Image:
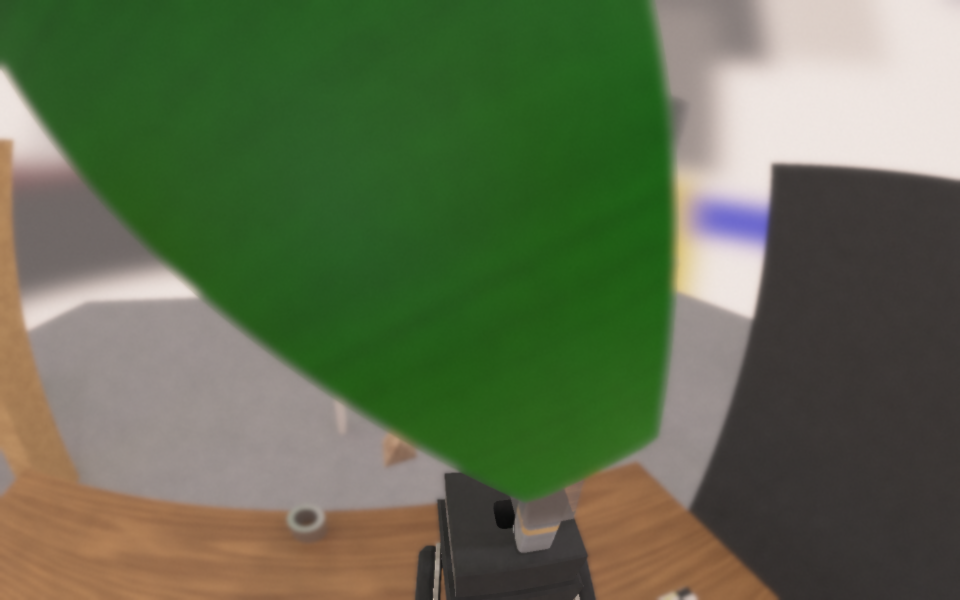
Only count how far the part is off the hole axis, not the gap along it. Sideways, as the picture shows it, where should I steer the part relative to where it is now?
Further left
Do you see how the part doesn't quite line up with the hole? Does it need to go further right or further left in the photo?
It needs to go further left.
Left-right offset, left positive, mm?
-3.6 mm
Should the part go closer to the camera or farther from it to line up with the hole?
Farther
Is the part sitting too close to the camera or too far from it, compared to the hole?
Too close
